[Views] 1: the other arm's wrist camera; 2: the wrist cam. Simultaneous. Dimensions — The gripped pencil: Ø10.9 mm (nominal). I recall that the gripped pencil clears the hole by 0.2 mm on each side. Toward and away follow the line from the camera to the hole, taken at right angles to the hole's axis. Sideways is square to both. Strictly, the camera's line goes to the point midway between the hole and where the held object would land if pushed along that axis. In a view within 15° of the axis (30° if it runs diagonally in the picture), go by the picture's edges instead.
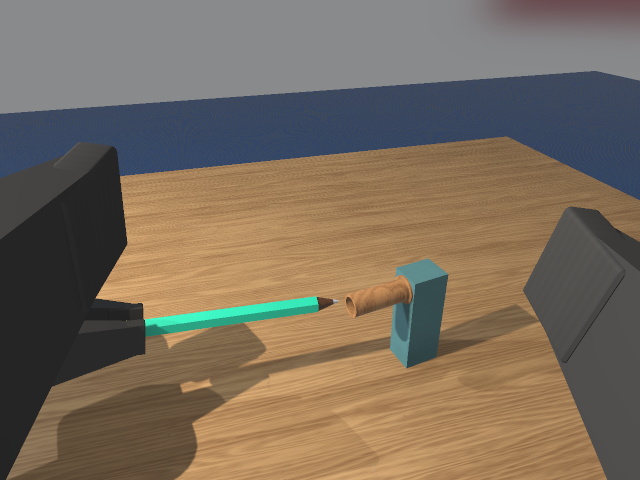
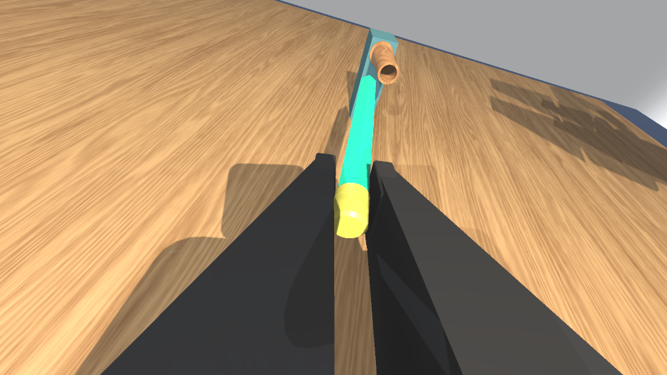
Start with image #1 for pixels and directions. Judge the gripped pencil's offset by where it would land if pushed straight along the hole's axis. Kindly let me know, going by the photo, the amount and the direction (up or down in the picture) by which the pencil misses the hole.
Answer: Up, 5 mm

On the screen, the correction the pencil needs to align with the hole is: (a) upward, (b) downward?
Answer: (b) downward

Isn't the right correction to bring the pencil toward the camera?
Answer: Yes

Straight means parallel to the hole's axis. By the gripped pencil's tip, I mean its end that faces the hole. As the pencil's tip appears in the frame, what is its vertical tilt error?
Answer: Tip tilted down

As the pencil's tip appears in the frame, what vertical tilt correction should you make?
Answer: Tip tilted up

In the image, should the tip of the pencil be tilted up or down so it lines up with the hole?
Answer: up

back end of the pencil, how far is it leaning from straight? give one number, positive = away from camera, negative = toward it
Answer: +5°

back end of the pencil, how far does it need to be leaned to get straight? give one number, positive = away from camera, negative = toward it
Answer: -5°
